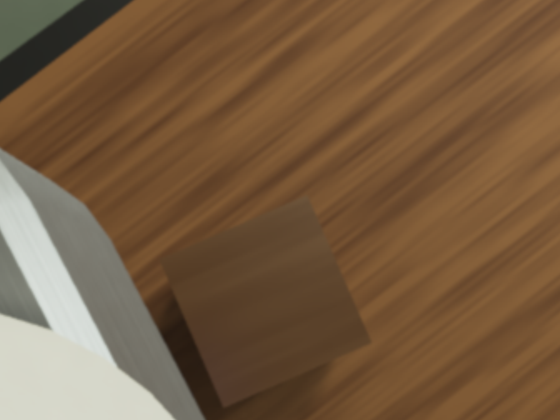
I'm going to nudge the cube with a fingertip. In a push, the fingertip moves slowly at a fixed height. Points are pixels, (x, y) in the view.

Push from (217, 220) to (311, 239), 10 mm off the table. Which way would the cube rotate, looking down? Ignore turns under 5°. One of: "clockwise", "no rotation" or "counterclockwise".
clockwise
